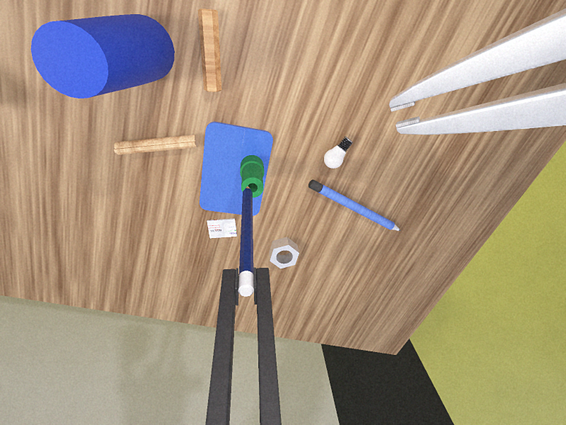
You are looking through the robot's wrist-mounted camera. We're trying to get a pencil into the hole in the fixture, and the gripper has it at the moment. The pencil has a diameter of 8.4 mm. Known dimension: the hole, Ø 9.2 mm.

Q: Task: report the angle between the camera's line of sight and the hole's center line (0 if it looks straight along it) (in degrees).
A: 26
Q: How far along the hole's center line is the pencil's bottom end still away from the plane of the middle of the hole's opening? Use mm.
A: 1.5 mm
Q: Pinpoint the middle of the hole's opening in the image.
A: [252, 187]
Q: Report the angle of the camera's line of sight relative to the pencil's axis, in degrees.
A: 25
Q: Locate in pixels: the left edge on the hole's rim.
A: [247, 187]
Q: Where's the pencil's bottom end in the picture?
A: [247, 186]
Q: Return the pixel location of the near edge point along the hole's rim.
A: [252, 183]
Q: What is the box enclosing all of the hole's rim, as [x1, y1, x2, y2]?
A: [247, 183, 257, 192]
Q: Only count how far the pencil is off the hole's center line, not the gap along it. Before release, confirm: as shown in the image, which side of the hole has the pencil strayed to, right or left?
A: Left
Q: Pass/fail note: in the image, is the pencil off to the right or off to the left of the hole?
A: Off to the left
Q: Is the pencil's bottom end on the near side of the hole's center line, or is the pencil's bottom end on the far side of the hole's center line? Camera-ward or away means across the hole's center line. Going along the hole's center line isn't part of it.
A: near side
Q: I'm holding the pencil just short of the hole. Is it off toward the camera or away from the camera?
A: It's off toward the camera.
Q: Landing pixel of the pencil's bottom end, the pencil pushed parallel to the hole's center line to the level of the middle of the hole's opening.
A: [247, 185]
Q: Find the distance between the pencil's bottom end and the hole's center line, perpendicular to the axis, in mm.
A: 4.8
